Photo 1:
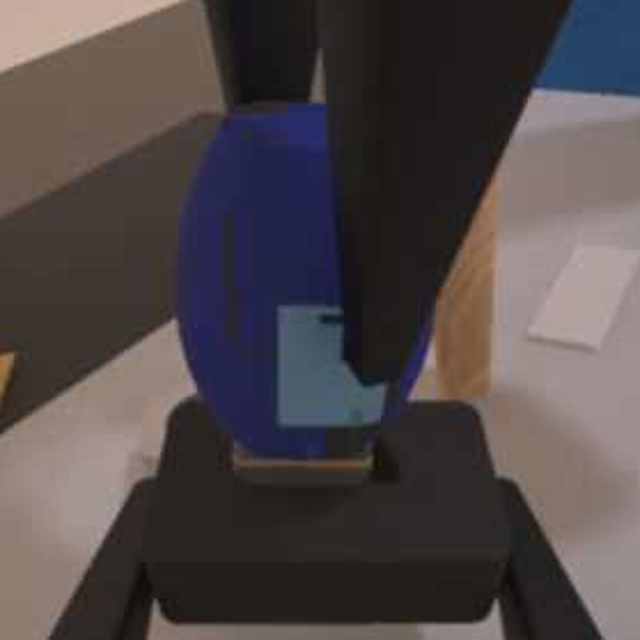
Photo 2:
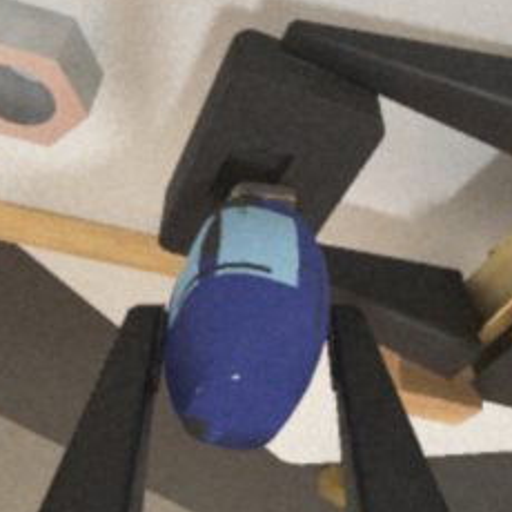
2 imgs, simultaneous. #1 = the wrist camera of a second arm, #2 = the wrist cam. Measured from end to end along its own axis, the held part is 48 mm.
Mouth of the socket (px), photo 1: (334, 450)
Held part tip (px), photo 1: (301, 459)
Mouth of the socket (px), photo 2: (247, 182)
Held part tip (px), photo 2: (253, 208)
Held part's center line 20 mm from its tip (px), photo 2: (247, 279)
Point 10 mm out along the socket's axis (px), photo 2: (245, 217)
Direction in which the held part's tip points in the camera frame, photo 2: [0.03, -0.63, 0.77]
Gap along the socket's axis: 1.5 mm
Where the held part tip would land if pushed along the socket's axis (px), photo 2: (253, 203)
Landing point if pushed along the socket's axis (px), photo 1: (302, 466)
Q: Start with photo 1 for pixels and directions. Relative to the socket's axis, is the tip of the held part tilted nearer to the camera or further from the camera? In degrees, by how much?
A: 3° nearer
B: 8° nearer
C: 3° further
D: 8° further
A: A
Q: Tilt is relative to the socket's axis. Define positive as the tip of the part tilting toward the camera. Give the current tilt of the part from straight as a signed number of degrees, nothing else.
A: 3
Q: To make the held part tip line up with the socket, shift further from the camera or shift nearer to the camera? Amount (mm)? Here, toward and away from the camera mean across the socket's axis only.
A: 3.3 mm further
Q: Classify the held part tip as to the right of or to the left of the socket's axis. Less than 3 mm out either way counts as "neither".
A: Left
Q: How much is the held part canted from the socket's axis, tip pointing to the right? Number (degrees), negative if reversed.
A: -2
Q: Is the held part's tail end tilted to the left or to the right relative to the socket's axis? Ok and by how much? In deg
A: 2° right
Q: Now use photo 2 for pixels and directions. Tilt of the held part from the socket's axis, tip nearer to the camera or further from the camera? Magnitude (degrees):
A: 3° further
